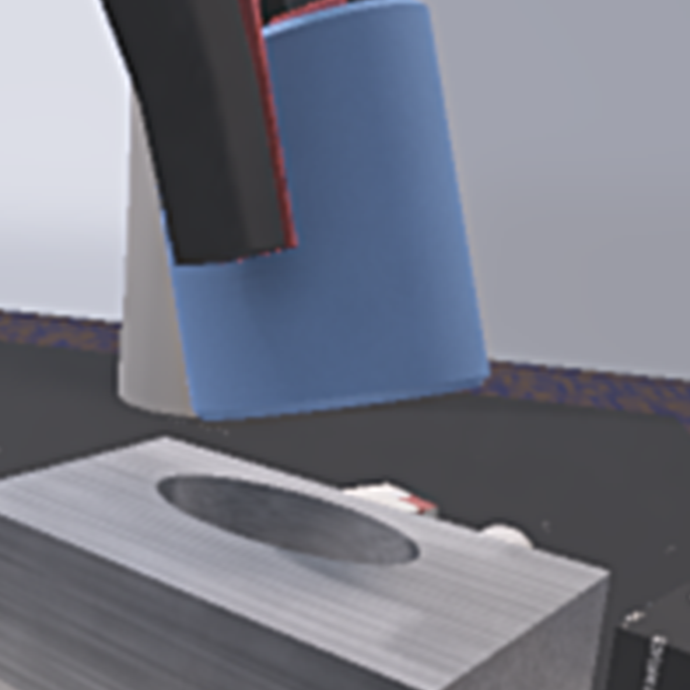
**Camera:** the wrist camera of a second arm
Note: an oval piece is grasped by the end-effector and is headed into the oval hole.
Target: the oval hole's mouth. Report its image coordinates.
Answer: (279, 514)
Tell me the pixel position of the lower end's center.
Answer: (331, 403)
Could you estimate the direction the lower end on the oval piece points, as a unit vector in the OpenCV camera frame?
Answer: [0.16, 0.99, -0.02]
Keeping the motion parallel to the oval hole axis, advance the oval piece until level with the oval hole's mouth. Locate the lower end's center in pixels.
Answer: (317, 540)
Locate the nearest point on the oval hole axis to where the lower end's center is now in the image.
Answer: (291, 385)
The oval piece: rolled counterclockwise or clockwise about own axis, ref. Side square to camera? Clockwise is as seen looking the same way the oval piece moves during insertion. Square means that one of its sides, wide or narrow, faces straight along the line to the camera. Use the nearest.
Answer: clockwise
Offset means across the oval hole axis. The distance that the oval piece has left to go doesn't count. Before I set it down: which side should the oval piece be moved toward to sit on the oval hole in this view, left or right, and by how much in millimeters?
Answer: Left, 5.1 millimeters
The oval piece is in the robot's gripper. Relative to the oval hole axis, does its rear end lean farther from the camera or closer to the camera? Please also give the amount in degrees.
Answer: 10.3° farther
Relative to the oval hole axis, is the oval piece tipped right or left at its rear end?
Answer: left
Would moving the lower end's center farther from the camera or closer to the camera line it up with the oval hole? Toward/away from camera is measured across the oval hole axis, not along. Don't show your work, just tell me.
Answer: farther
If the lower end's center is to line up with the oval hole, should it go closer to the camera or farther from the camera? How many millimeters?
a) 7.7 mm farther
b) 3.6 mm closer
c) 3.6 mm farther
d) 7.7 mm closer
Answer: a
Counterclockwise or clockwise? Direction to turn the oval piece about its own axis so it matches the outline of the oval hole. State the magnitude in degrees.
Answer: 3.5° clockwise
